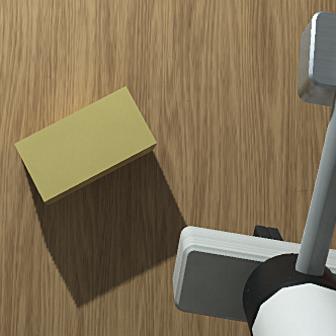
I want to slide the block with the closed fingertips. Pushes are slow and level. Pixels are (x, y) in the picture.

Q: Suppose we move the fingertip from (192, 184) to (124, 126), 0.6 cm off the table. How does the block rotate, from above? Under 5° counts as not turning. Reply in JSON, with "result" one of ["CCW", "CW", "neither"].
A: {"result": "CCW"}
